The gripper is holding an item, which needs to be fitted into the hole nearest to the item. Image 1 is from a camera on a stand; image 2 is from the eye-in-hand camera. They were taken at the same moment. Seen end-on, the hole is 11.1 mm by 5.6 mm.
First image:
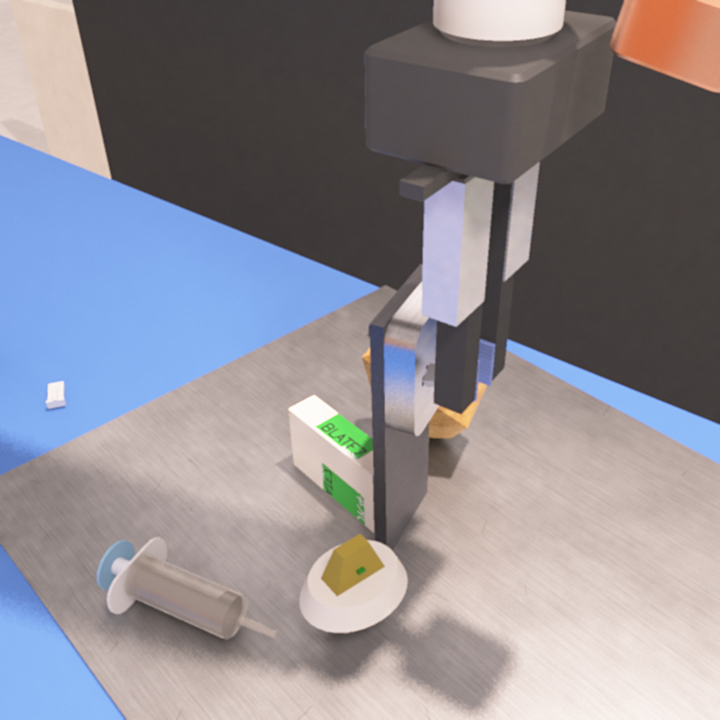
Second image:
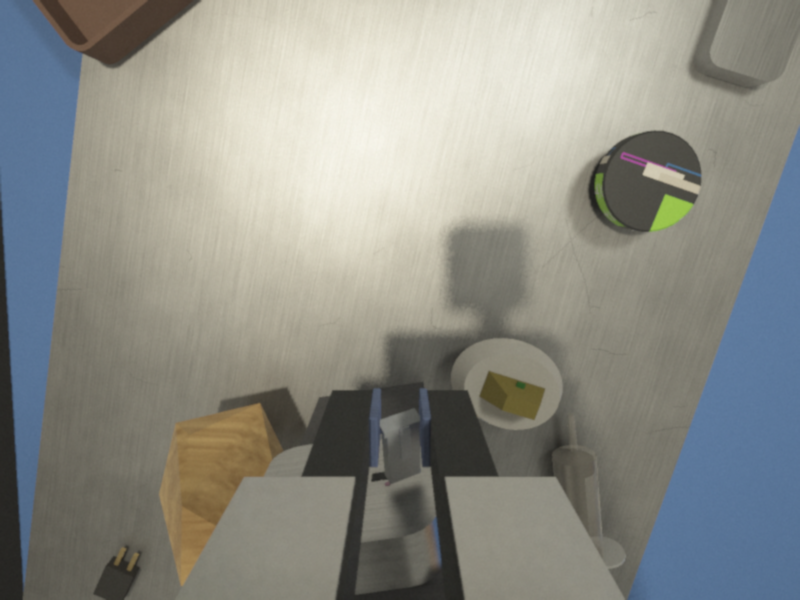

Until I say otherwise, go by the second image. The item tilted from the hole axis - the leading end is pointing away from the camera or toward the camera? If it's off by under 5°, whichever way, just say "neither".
away
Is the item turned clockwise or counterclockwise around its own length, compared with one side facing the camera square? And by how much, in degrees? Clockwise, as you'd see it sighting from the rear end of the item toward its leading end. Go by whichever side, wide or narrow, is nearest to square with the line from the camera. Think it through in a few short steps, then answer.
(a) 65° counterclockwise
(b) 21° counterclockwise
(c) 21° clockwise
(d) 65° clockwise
Across its leading end, its midline runs from (387, 479) to (417, 467)
Square to the camera, that would run from (386, 474) to (419, 472)
So it's rolled about 21° counterclockwise
Answer: b
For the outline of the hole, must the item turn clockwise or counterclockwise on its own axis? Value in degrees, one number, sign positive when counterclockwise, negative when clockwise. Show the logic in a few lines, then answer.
Across its leading end, its midline runs from (387, 479) to (417, 467)
Matched to the hole, that would run from (386, 474) to (419, 472)
So it's rolled about 22° counterclockwise
Answer: -22
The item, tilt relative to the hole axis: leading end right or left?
left
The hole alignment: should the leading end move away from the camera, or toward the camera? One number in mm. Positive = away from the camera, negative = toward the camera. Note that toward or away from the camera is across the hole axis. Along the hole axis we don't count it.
5.6
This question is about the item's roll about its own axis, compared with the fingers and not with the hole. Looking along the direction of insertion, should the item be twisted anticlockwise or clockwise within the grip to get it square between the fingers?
clockwise
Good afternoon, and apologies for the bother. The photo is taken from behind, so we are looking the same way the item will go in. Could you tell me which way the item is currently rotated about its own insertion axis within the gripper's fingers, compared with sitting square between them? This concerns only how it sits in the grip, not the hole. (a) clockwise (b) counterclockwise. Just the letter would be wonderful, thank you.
b
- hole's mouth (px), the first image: (426, 376)
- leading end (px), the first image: (428, 375)
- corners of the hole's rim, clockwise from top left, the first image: (431, 365), (430, 374), (422, 387), (422, 378)
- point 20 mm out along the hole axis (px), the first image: (466, 386)
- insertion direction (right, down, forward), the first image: [-0.90, -0.24, 0.37]
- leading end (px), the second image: (402, 473)
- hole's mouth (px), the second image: (388, 475)
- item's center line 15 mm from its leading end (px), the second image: (400, 439)
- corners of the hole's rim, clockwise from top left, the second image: (371, 473), (405, 468), (405, 477), (370, 482)
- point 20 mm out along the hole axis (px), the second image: (378, 417)
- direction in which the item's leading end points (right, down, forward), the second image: [0.04, 0.85, 0.52]
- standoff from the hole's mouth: 2.7 mm
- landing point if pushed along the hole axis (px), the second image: (404, 481)
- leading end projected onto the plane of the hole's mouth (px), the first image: (422, 373)
